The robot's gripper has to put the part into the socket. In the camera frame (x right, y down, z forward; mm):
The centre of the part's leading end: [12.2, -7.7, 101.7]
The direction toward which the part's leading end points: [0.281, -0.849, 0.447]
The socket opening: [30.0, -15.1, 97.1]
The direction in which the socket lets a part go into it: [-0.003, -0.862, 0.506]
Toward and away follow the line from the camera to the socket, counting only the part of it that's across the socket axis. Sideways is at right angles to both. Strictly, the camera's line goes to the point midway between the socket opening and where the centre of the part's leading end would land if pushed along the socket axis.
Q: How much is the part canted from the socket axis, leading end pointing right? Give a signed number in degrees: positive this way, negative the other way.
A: 17
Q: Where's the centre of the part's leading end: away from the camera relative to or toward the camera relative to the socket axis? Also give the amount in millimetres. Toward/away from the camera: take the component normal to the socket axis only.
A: away, 3 mm
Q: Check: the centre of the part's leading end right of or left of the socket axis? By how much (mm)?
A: left, 19 mm
